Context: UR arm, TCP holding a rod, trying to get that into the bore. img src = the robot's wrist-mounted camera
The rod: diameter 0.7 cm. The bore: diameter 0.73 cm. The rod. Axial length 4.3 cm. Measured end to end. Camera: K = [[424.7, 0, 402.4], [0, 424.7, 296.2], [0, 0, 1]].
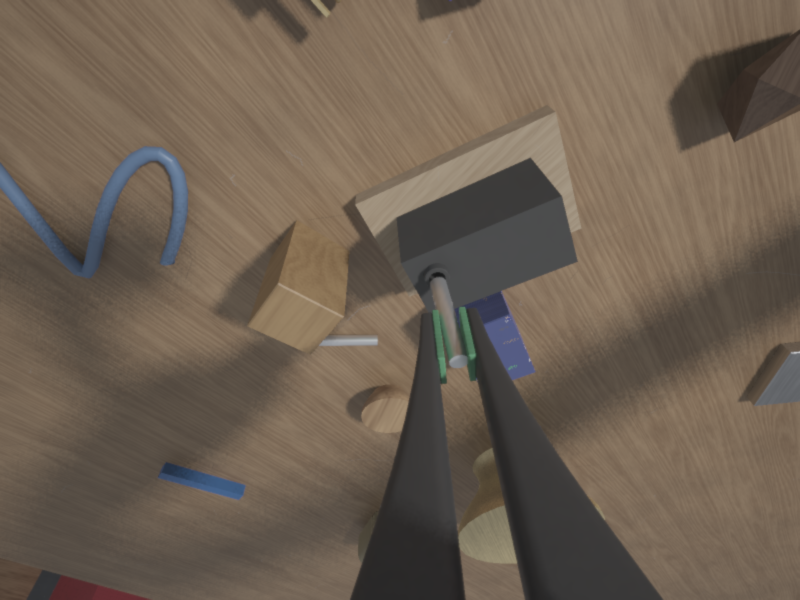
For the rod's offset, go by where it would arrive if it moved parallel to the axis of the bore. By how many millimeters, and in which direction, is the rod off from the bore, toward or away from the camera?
1 mm away from the camera
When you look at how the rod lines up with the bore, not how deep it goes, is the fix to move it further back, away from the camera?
No
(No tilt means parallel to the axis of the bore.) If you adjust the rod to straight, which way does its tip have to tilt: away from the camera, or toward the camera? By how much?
Away from the camera, 4.1 degrees
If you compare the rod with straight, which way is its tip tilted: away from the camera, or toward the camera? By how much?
Toward the camera, 4.1 degrees
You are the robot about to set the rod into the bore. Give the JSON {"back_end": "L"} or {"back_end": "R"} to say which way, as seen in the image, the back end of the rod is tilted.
{"back_end": "R"}
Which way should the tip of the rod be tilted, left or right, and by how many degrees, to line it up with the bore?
Right, 2.3 degrees
